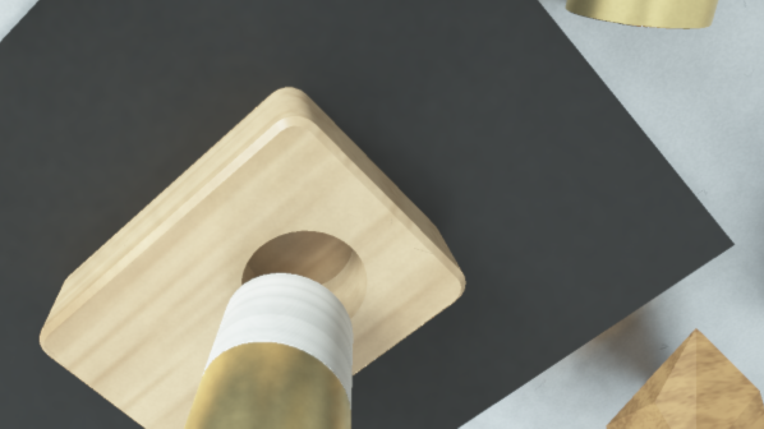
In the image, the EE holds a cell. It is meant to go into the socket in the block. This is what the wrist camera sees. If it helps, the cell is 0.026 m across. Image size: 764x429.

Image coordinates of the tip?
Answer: (287, 328)
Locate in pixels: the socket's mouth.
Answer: (304, 285)
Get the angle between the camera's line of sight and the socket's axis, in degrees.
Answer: 36.8°
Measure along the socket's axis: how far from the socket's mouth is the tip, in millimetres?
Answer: 9.2 mm
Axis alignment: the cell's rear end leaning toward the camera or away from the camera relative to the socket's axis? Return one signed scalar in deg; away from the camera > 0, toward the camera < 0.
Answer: -3.2
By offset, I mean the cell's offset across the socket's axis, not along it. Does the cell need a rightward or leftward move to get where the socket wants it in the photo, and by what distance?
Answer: Rightward, 4.4 mm
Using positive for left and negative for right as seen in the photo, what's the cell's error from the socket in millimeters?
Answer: +4.4 mm
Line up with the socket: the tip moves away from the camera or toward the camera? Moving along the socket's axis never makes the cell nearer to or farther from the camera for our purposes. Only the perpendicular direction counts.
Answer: toward
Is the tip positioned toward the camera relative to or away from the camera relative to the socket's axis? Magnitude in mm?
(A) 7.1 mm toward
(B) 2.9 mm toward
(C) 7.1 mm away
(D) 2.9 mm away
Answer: D
